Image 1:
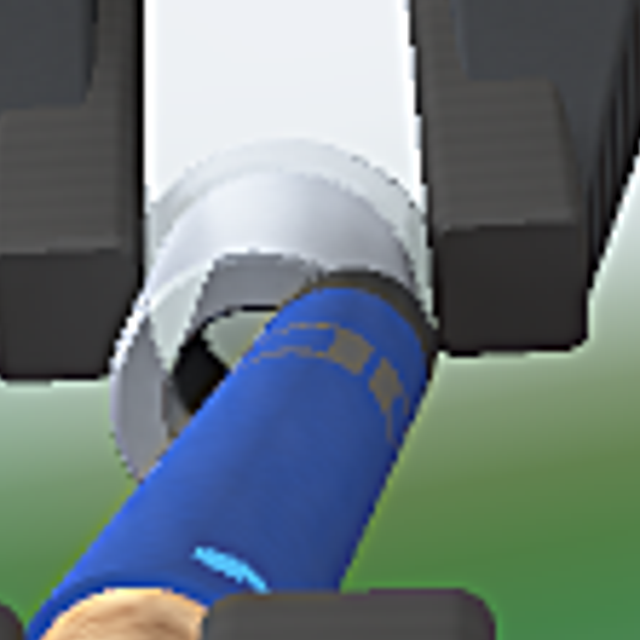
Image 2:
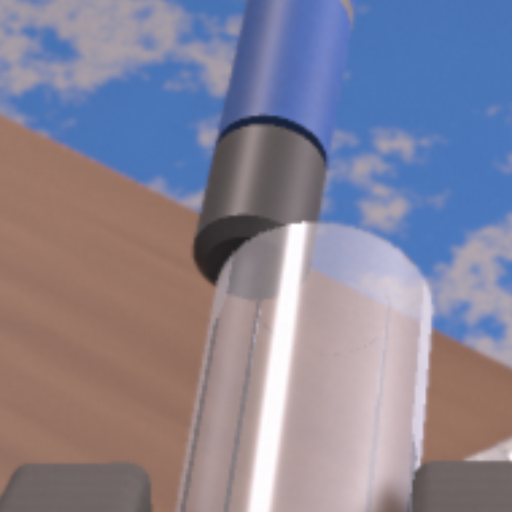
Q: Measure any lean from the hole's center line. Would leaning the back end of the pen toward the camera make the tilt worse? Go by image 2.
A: Yes

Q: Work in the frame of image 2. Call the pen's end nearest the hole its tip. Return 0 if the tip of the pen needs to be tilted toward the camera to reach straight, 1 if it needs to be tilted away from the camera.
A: 0

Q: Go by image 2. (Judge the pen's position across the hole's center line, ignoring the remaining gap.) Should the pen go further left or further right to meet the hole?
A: right

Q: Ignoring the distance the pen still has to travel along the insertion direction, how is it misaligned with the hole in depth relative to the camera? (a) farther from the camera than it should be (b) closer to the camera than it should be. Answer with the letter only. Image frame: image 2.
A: b

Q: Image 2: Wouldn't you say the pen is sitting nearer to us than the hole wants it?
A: Yes
